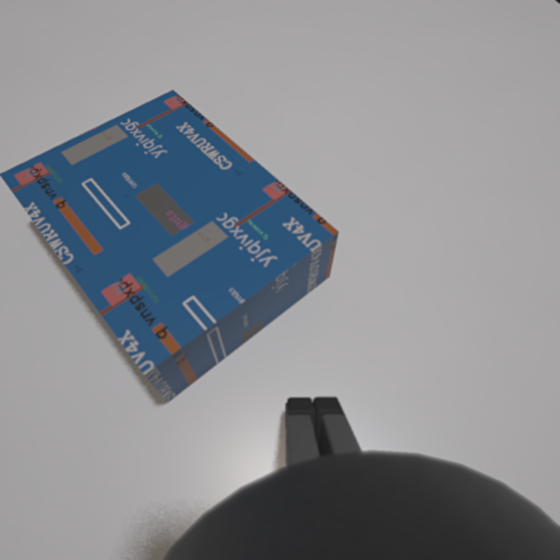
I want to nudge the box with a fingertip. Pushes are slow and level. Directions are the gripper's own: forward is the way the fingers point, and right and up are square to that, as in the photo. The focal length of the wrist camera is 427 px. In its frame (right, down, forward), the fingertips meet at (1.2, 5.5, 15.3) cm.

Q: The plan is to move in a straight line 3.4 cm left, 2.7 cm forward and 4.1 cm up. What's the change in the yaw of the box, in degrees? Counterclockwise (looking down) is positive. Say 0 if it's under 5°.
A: 0

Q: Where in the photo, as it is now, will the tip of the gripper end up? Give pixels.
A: (223, 311)

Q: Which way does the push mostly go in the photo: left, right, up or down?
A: up

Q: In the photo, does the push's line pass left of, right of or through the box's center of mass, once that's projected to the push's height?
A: Through it
